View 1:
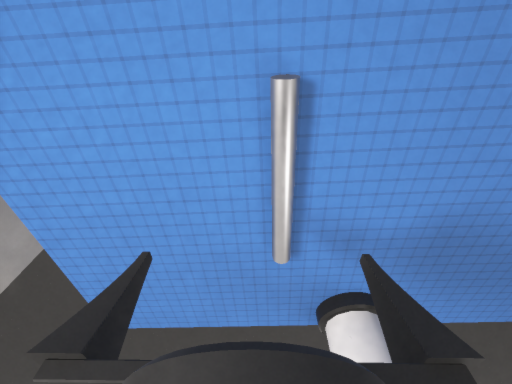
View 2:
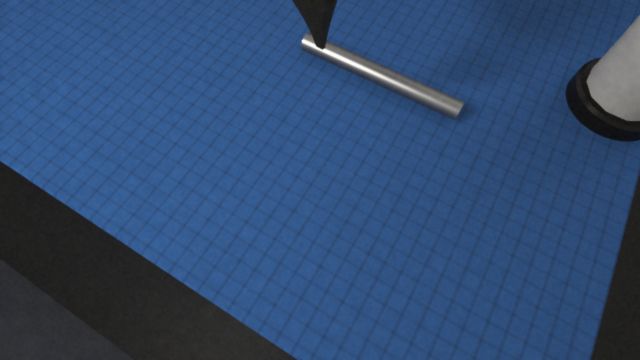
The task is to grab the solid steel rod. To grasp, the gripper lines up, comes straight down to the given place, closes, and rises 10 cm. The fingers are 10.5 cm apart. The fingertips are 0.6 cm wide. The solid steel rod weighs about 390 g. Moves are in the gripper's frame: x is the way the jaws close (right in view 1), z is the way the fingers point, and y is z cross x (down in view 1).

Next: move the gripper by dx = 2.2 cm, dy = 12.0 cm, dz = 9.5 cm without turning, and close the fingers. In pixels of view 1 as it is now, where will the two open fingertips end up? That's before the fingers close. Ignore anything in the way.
[228, 259] and [322, 261]

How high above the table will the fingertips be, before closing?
0.5 cm

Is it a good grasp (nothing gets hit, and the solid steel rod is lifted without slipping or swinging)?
No

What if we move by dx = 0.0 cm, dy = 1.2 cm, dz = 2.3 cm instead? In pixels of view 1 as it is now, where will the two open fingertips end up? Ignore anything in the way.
[169, 238] and [342, 240]

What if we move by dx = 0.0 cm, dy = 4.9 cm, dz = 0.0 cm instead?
[170, 308] and [340, 310]
